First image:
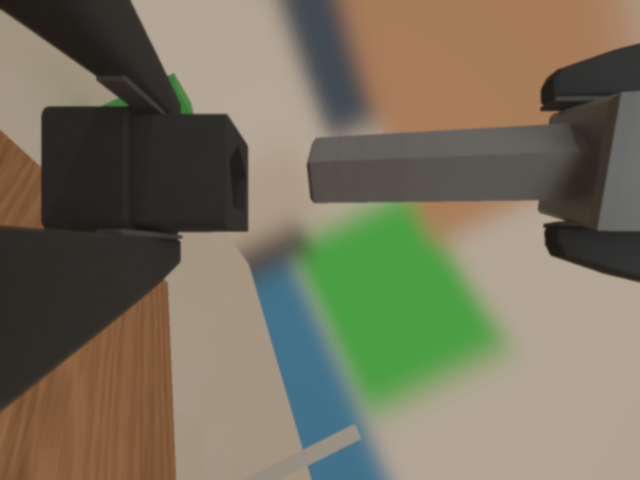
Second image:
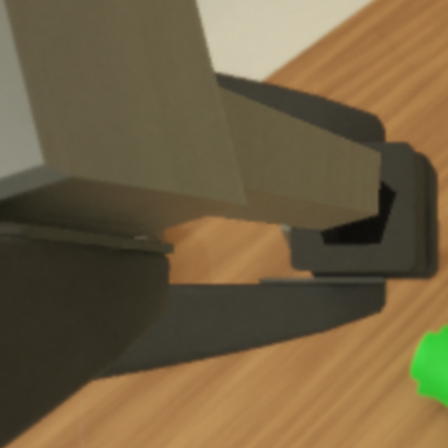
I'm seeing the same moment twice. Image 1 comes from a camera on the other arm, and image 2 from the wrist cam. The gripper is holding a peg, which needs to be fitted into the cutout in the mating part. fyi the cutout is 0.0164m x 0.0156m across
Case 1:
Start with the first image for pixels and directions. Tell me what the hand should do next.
Tilt the peg's tail end 12 deg to the far side, pivoting on its tip. Twist it 14 deg clockwise, as seen from its tail end. Shift the peg 1.6 mm toward the bottom of the picture and 2.1 mm to the near side. Then push it straight in.
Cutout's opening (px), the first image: (238, 180)
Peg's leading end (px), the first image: (313, 173)
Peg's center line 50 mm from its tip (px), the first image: (547, 165)
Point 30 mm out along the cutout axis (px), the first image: (366, 180)
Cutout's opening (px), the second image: (351, 206)
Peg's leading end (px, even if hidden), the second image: (341, 182)
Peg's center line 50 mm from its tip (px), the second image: (139, 127)
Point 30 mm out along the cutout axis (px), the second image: (312, 185)
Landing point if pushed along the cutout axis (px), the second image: (361, 195)
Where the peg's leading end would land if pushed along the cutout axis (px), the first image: (240, 173)
